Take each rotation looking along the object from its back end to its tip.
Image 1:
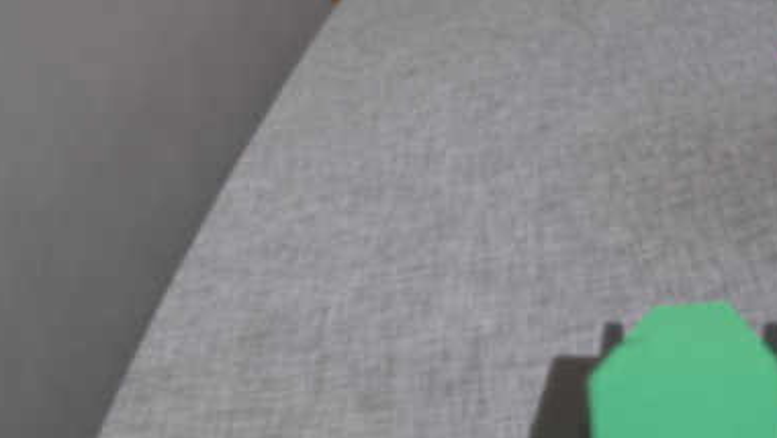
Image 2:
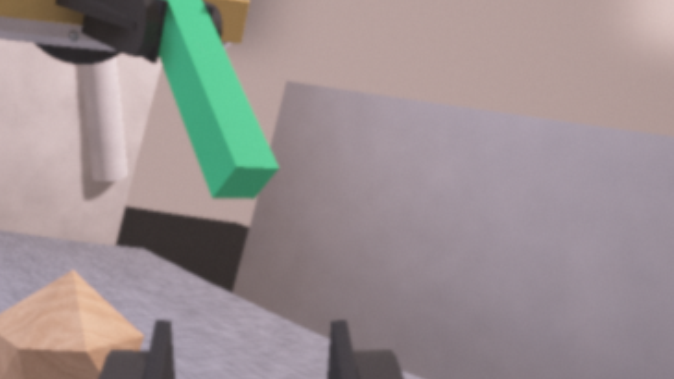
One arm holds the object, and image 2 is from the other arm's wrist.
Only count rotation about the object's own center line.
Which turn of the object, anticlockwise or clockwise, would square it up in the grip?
Clockwise
